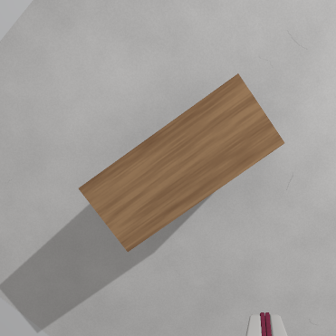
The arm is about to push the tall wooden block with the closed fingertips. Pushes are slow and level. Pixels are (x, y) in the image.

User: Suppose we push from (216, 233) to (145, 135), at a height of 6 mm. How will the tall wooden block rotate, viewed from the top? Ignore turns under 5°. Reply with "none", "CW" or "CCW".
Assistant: CW
